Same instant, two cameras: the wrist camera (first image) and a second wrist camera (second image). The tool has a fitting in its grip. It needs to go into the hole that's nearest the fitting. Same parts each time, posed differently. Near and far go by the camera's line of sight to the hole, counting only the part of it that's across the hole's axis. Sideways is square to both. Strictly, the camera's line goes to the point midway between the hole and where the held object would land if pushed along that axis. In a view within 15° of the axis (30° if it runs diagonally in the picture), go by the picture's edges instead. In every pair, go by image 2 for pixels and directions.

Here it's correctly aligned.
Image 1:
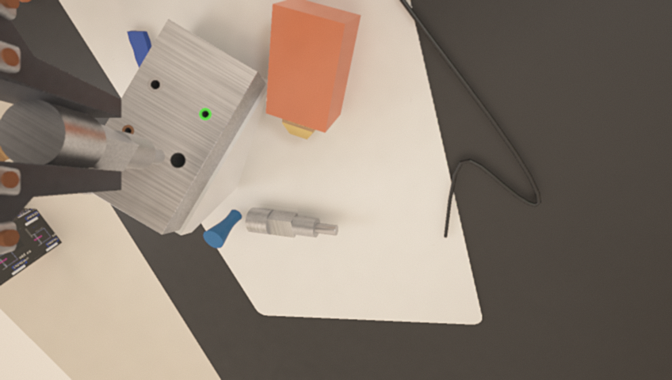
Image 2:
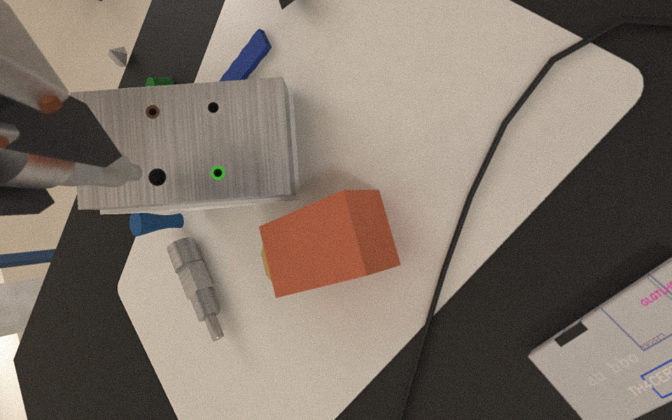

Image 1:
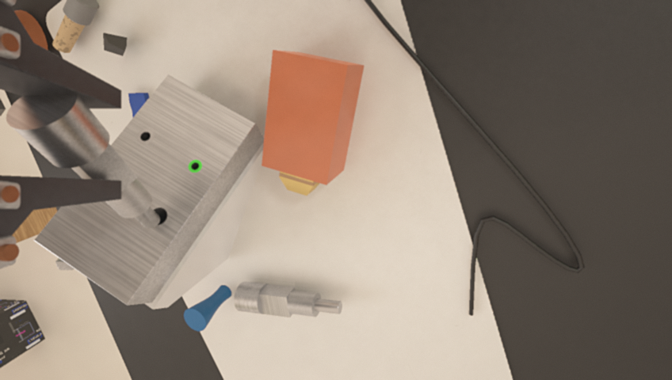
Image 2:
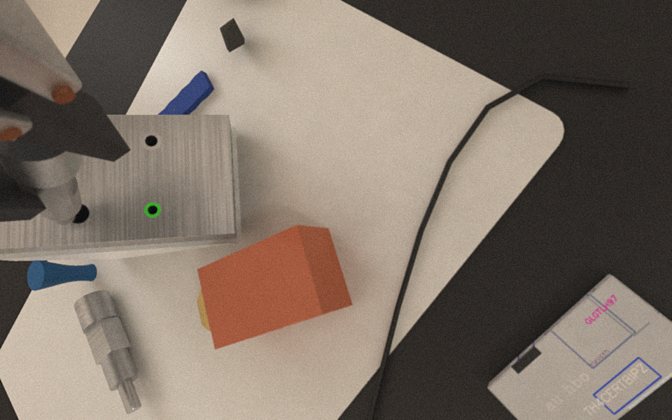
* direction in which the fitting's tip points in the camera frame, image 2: [-0.45, 0.35, 0.82]

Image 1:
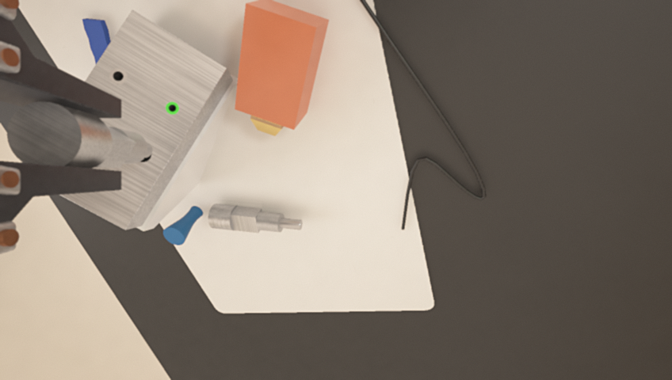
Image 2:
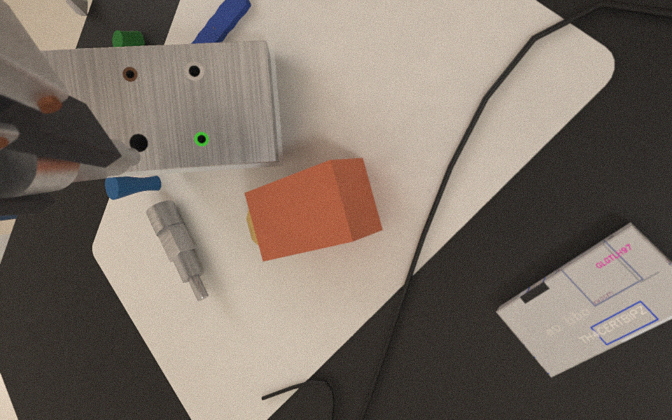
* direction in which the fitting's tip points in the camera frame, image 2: [-0.03, -0.15, 0.99]
